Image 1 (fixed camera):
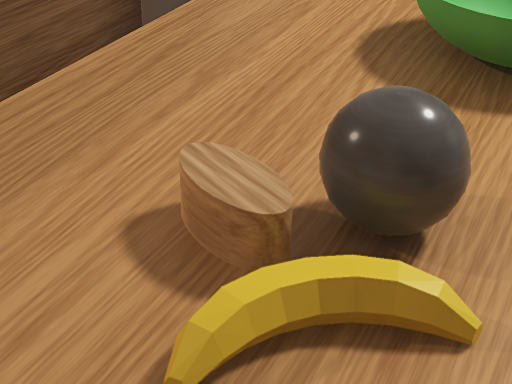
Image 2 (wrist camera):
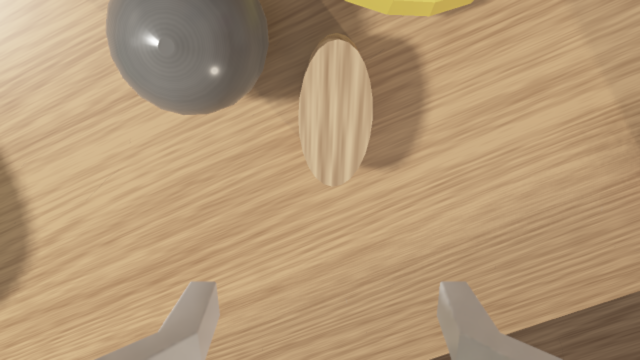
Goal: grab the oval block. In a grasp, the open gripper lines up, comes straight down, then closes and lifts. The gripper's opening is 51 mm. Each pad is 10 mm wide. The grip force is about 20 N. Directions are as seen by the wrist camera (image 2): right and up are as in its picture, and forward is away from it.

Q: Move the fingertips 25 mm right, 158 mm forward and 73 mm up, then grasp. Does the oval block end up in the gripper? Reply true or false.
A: false

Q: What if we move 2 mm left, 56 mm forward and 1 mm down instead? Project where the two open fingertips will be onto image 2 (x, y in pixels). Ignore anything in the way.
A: (247, 261) and (392, 260)

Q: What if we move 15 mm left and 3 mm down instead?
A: (152, 314) and (372, 314)
